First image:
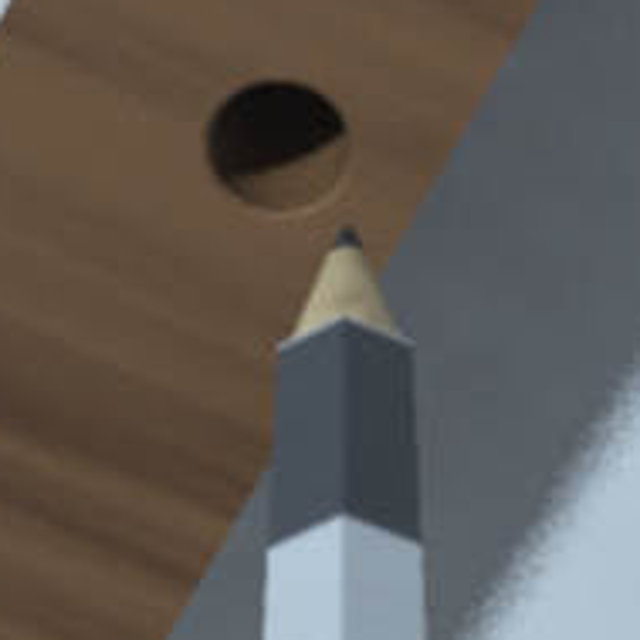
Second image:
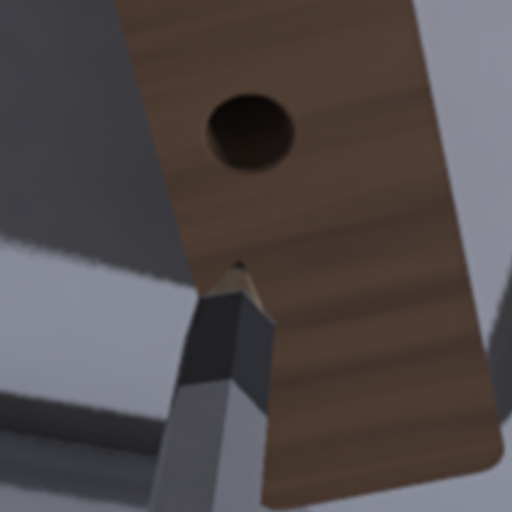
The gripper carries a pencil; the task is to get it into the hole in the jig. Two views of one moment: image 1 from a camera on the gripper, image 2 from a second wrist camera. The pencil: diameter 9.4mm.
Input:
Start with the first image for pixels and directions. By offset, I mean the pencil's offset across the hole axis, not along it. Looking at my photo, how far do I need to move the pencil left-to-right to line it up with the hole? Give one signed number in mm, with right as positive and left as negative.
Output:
-5.2 mm

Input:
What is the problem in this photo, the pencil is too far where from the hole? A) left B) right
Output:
B

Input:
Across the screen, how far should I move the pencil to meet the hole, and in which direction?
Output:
5.2 mm to the left

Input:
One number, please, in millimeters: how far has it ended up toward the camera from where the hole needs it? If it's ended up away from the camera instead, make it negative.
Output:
+2.8 mm

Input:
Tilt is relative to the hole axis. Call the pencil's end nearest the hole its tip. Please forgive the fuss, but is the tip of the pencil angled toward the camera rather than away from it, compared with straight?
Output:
Yes
